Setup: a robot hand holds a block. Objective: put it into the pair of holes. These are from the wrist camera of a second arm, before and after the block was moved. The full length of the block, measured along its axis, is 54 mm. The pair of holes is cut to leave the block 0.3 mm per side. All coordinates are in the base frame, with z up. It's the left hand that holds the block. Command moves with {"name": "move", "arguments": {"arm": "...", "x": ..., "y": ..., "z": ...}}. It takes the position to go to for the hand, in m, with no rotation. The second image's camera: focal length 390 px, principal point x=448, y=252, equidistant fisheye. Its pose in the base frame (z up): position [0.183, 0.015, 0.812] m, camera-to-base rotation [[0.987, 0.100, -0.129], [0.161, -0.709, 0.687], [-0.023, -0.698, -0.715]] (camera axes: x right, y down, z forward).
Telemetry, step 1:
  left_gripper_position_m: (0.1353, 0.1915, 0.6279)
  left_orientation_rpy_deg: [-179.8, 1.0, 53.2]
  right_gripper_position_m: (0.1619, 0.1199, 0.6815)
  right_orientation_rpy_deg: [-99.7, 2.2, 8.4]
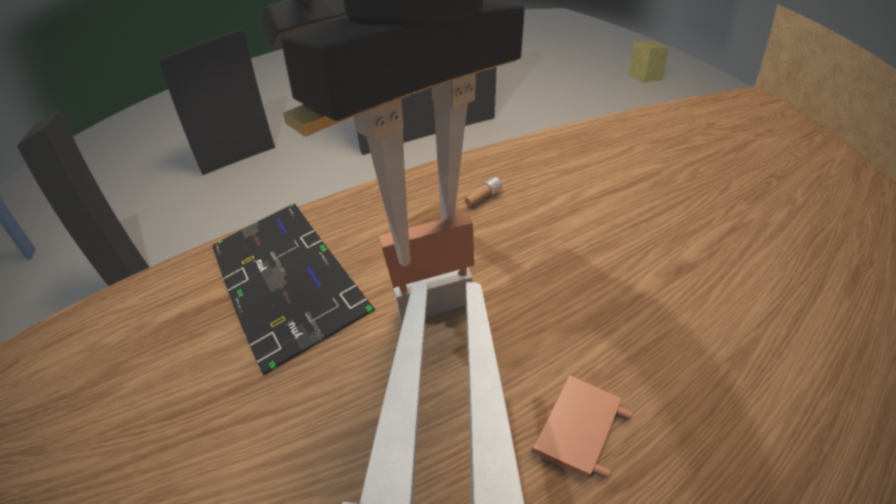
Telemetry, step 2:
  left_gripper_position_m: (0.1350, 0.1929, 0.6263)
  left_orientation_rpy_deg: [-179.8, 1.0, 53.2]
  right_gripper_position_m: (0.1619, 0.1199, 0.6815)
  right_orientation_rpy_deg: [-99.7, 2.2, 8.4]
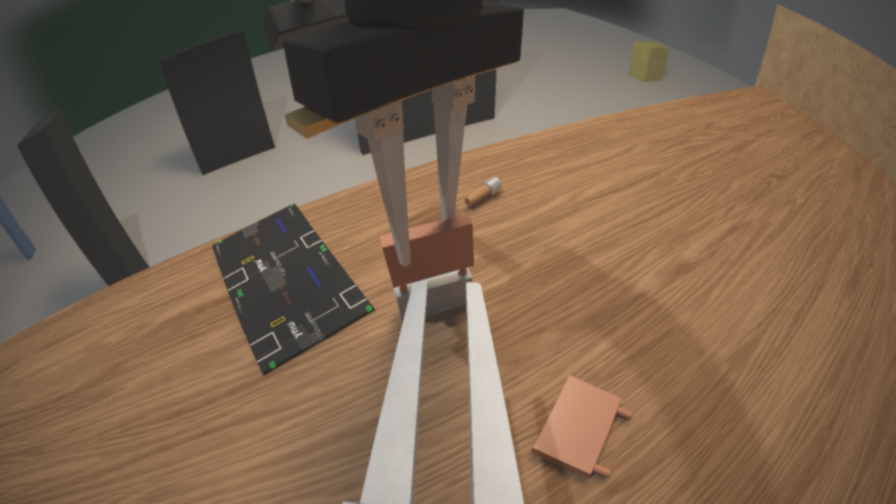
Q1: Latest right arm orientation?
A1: [-99.7, 2.2, 8.4]

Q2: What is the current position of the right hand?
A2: (0.1619, 0.1199, 0.6815)

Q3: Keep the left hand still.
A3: {"name": "move", "arguments": {"arm": "left", "x": 0.1350, "y": 0.1929, "z": 0.6263}}

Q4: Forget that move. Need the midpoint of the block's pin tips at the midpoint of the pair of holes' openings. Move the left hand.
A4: {"name": "move", "arguments": {"arm": "left", "x": 0.1334, "y": 0.1957, "z": 0.6248}}
